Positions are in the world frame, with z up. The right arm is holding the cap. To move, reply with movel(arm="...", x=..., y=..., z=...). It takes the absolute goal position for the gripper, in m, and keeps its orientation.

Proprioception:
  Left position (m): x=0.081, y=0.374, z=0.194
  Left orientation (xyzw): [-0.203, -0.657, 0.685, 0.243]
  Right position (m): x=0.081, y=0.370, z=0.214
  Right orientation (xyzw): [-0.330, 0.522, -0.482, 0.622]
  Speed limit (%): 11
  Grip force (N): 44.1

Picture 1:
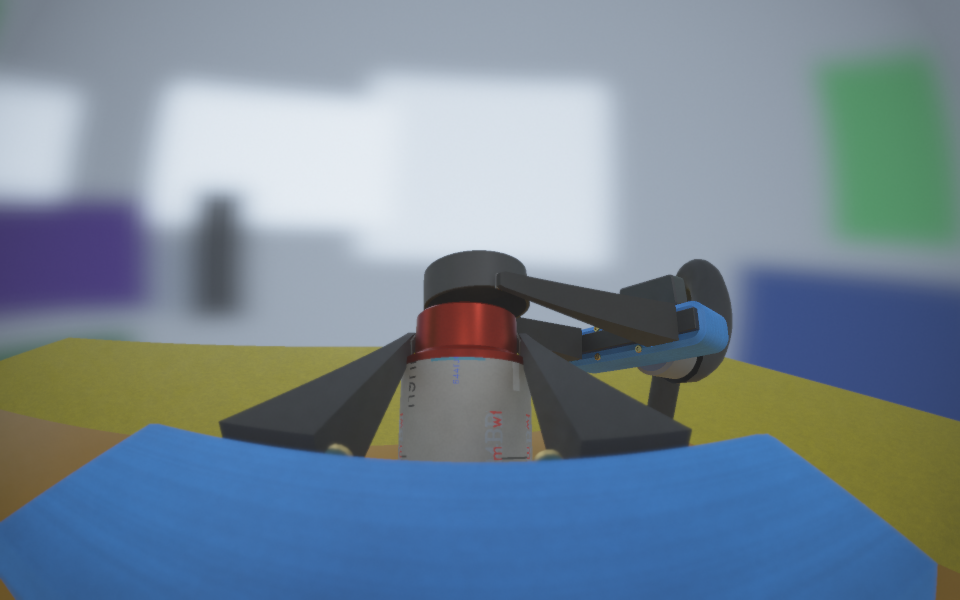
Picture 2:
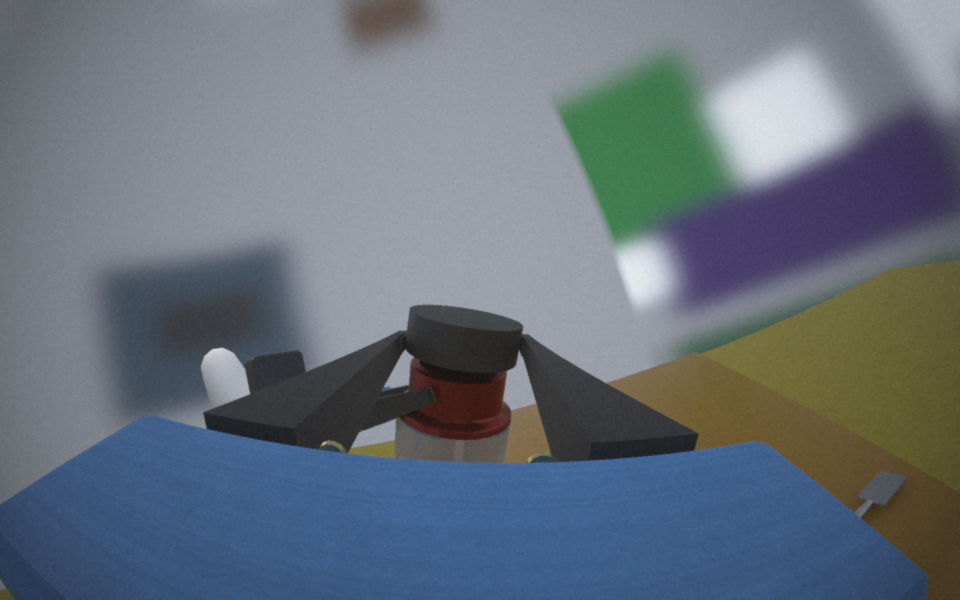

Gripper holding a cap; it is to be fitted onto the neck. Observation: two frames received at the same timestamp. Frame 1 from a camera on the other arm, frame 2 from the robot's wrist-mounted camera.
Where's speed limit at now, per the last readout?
11%
